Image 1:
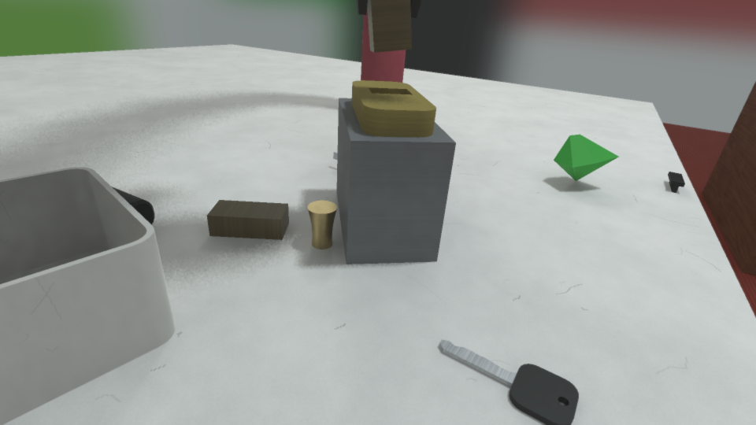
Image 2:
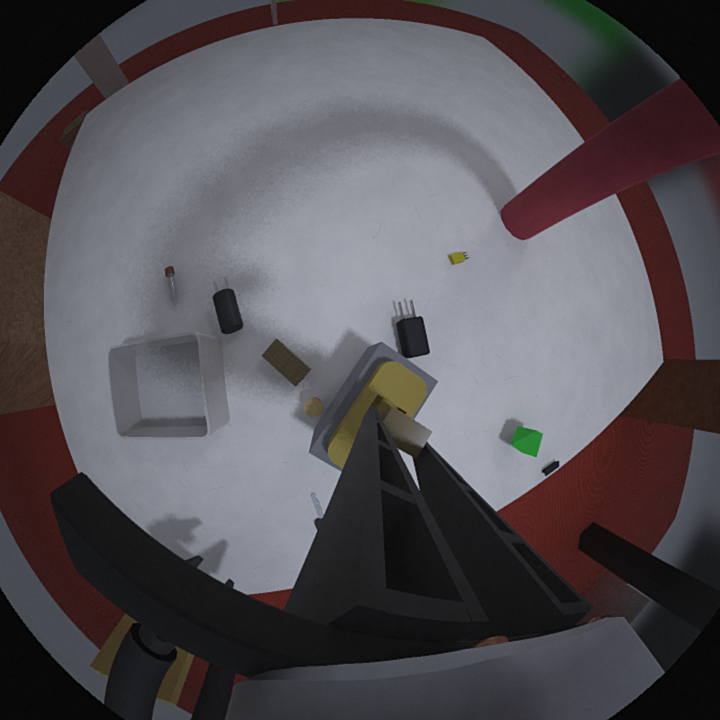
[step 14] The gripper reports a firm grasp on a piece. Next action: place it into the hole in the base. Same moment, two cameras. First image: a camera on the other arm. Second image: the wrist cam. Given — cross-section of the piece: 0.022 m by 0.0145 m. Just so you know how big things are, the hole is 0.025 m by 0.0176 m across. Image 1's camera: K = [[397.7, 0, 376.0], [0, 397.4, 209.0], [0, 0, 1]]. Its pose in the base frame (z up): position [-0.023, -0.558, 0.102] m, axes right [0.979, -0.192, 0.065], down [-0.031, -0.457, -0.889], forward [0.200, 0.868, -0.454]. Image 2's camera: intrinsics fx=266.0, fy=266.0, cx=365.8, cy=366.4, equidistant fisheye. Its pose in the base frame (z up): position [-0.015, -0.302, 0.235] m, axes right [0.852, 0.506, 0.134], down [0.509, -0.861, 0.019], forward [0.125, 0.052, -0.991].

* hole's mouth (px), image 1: (389, 91)
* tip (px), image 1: (390, 49)
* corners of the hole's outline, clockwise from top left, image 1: (367, 87), (406, 89), (412, 94), (371, 93)
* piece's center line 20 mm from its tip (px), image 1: (388, 11)
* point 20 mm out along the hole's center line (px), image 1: (392, 56)
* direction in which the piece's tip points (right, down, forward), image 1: [0.07, 0.88, 0.46]
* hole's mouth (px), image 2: (385, 413)
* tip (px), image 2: (391, 419)
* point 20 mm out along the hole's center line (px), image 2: (392, 420)
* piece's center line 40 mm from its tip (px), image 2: (402, 431)
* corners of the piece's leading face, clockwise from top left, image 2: (382, 400), (412, 418), (400, 438), (370, 420)
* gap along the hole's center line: 23.6 mm
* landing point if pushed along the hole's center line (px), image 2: (384, 412)
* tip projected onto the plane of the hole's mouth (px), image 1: (387, 90)
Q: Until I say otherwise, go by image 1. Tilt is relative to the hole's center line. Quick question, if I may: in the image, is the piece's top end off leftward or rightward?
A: It is off 7° leftward.
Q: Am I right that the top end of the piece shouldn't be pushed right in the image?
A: No
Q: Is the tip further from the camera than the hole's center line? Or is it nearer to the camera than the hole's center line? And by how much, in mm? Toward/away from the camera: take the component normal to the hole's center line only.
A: nearer, 0.2 mm
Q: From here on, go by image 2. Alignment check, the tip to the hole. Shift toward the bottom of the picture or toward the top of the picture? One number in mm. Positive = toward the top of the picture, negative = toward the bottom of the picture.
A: -0.9
